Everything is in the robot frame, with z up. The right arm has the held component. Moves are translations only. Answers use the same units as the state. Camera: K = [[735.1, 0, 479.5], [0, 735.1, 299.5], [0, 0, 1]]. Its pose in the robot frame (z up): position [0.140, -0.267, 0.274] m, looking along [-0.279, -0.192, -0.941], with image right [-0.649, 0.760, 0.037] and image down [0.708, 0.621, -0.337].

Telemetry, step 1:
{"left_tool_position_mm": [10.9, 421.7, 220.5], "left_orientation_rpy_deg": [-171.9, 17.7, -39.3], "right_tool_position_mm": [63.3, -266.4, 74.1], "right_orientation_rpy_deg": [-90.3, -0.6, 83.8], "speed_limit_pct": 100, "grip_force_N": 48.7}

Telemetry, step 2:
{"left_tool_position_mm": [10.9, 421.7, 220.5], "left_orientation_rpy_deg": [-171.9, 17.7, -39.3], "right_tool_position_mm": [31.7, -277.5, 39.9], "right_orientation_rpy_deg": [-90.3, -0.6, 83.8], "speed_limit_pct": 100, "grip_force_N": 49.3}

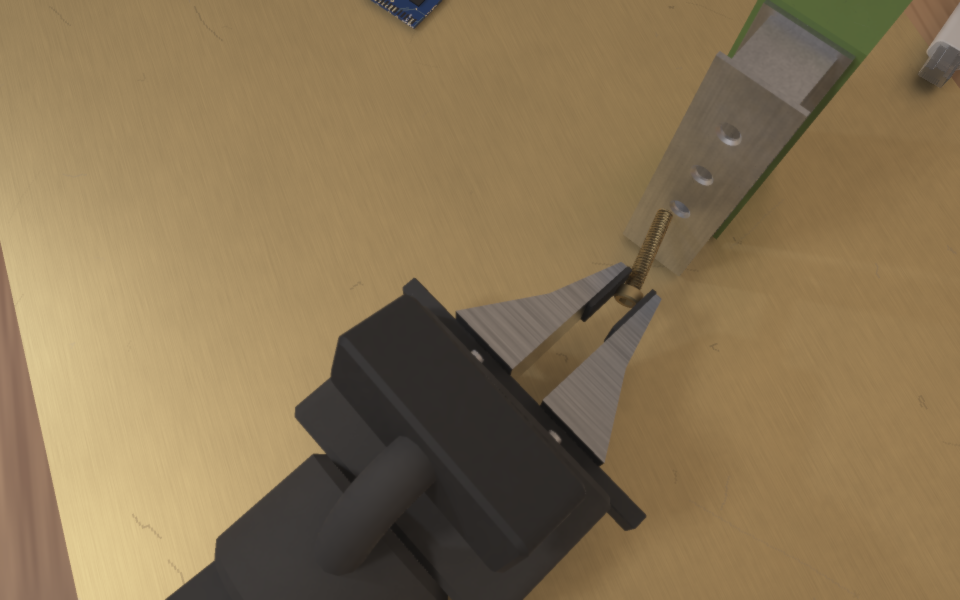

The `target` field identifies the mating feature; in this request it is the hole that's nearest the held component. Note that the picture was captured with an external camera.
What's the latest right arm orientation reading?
[-90.3, -0.6, 83.8]
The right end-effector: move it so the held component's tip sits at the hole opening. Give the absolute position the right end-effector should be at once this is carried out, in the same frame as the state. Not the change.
[29.0, -274.3, 43.1]
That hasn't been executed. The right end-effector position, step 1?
[63.3, -266.4, 74.1]
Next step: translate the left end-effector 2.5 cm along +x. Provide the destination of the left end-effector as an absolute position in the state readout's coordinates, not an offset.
[35.9, 421.7, 220.5]
